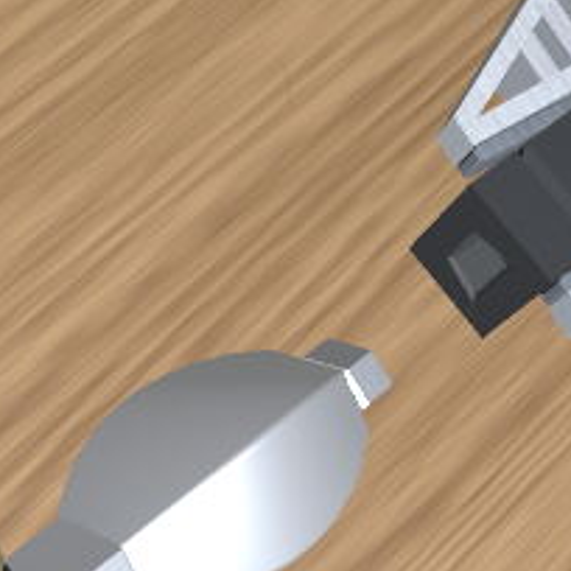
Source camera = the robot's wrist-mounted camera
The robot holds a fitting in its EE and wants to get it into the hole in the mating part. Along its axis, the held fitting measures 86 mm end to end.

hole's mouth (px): [476, 264]
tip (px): [356, 359]
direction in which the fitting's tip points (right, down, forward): [0.75, -0.55, 0.36]
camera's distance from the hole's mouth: 19.7 cm
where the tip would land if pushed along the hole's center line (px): [489, 258]
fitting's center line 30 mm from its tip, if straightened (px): [135, 526]

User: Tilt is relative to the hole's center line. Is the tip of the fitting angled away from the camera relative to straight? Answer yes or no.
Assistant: yes

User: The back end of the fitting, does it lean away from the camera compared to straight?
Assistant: No

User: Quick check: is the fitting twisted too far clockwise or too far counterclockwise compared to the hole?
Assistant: clockwise

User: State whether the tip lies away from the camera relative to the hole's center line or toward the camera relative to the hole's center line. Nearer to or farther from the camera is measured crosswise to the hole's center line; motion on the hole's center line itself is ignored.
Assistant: toward

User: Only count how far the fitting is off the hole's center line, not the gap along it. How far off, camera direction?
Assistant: 3.0 mm too close to the camera.
